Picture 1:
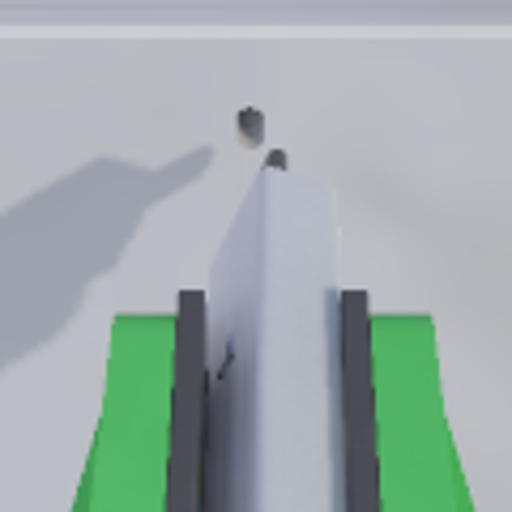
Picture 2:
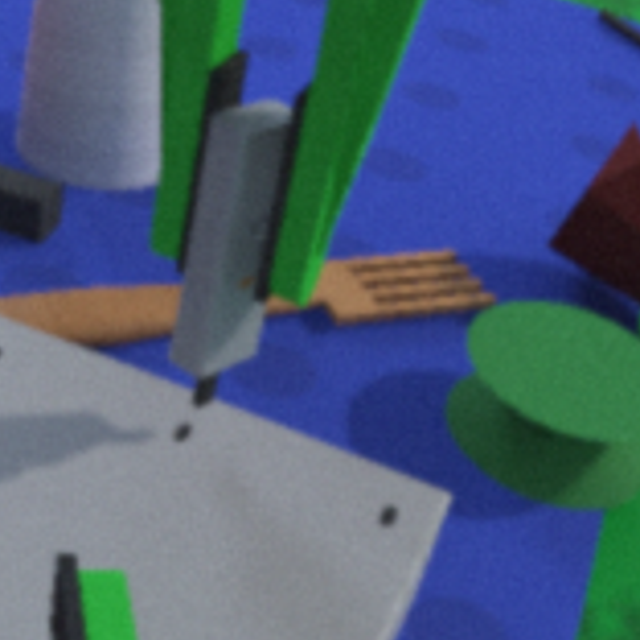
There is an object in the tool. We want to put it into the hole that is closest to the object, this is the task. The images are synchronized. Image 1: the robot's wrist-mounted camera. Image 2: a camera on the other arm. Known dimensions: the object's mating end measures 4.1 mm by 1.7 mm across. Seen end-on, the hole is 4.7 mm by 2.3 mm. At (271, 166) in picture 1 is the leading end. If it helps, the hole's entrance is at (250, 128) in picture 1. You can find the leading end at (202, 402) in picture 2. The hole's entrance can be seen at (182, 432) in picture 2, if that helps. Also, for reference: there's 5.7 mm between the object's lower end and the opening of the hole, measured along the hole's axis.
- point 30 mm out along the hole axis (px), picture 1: (245, 417)
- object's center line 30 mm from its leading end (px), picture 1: (271, 454)
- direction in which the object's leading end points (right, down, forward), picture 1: [0.00, -0.61, 0.79]
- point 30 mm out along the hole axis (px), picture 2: (213, 256)
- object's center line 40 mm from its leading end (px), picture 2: (254, 145)
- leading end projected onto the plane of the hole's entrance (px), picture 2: (196, 432)
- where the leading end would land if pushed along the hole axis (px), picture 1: (271, 119)
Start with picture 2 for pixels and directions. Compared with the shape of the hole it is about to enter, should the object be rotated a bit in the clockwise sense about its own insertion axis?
No
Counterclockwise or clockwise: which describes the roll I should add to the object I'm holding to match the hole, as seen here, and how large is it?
Counterclockwise, 21.1°.
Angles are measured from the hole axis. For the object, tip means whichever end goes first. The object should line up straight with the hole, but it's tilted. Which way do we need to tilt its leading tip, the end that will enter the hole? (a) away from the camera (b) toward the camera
a
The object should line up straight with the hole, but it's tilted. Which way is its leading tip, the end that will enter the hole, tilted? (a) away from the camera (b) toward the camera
b
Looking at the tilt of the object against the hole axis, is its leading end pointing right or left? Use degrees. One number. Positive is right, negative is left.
-1.2
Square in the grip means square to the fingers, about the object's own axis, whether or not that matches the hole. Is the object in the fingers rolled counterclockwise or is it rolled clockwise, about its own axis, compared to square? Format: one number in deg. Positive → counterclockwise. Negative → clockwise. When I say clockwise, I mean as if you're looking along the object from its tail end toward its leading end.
-21.1
